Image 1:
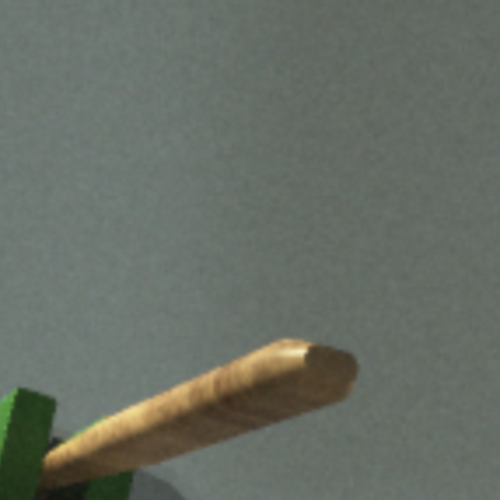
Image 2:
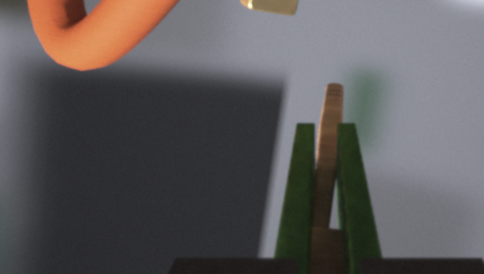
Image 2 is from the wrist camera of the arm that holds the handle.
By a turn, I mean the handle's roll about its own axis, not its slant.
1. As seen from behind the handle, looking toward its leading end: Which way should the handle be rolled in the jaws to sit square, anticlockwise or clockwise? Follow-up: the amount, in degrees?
4.7° anticlockwise
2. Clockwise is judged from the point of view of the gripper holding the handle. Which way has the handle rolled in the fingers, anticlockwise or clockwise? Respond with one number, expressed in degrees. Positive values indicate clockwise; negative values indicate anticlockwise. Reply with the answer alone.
+4.7
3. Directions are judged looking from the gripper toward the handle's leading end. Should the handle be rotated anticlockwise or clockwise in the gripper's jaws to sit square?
Anticlockwise
